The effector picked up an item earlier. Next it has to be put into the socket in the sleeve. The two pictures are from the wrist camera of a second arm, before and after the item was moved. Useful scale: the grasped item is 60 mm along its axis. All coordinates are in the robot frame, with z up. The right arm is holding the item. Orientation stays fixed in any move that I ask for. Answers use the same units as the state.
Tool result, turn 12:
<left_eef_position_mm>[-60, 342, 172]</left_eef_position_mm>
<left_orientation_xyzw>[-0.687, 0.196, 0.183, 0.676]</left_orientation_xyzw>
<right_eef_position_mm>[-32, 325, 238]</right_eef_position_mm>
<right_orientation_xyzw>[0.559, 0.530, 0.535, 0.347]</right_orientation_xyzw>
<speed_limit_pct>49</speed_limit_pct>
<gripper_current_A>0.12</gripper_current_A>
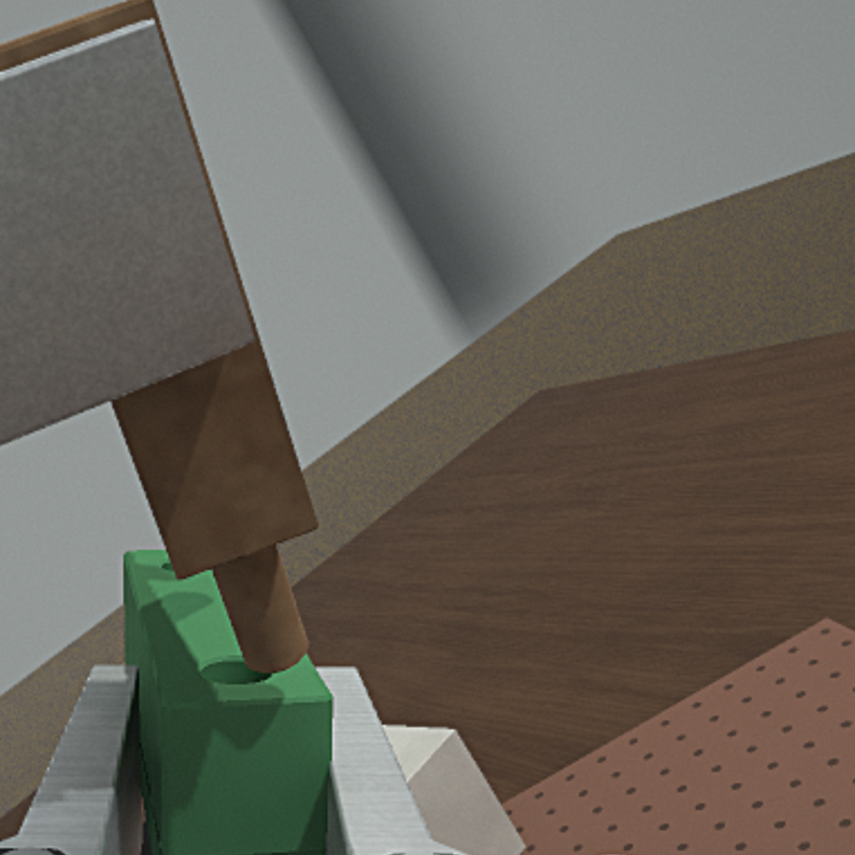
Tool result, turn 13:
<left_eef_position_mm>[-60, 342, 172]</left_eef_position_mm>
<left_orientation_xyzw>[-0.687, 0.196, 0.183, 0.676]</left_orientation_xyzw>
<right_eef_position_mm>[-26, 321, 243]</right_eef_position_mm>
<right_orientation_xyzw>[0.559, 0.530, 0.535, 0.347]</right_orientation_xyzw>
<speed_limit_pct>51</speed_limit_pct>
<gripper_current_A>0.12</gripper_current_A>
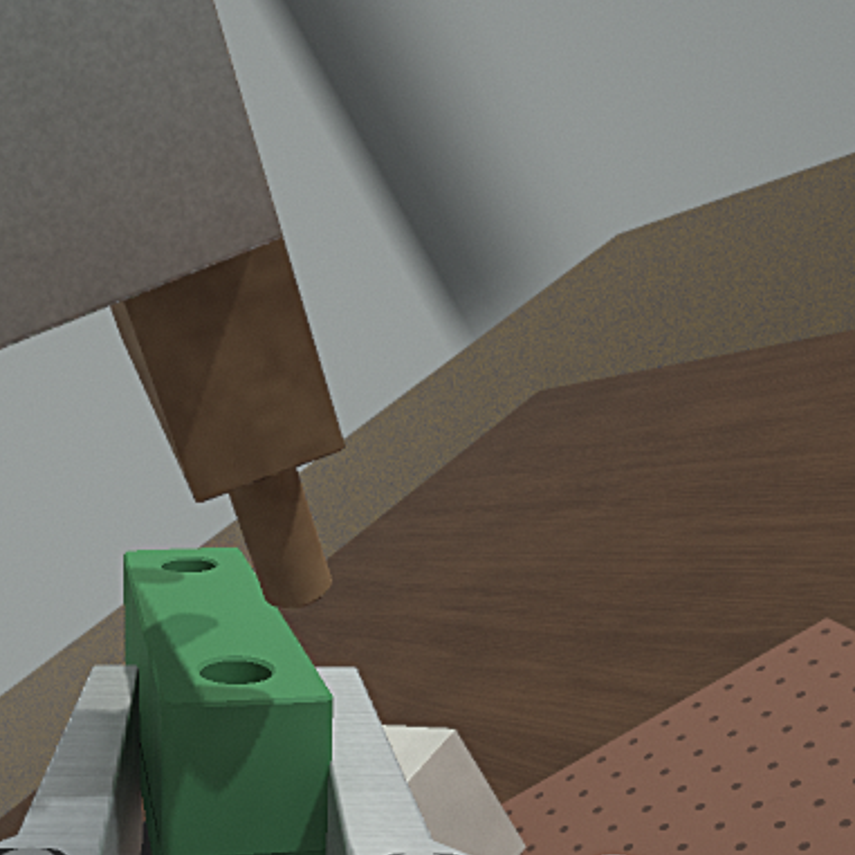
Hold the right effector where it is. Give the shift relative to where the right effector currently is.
[0, 0, 0]

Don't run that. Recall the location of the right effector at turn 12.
[-32, 325, 238]

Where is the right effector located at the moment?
[-26, 321, 243]
